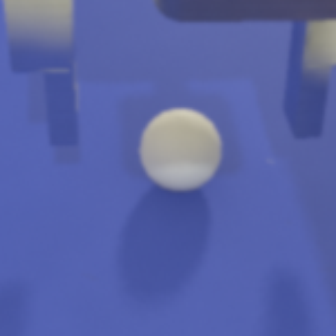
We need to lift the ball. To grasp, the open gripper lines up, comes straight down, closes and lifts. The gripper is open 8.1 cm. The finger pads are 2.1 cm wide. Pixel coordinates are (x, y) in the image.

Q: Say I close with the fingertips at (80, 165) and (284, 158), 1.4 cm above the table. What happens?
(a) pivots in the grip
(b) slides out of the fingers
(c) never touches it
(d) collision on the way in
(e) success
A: e
